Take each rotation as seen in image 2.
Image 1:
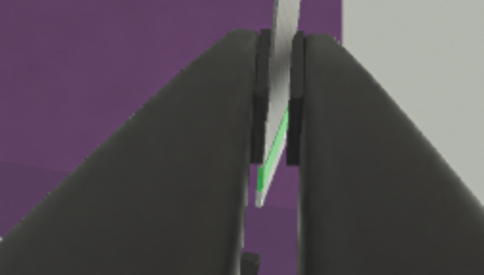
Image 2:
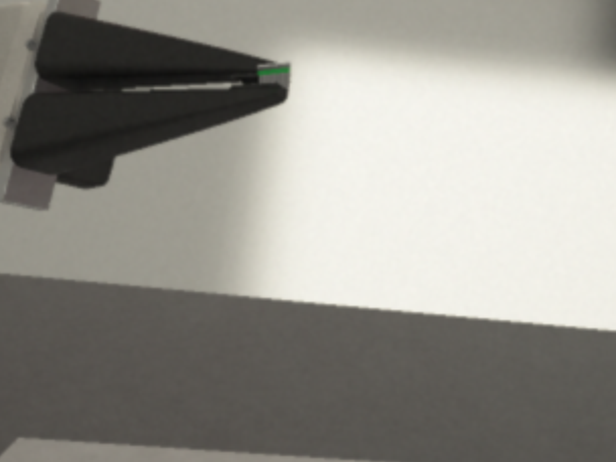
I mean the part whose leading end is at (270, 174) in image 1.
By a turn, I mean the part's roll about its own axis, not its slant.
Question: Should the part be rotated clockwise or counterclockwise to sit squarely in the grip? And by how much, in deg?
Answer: 15° clockwise

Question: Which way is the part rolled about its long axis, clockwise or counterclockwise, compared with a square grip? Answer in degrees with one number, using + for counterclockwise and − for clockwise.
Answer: 15

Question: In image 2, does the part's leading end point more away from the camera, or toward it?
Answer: Toward
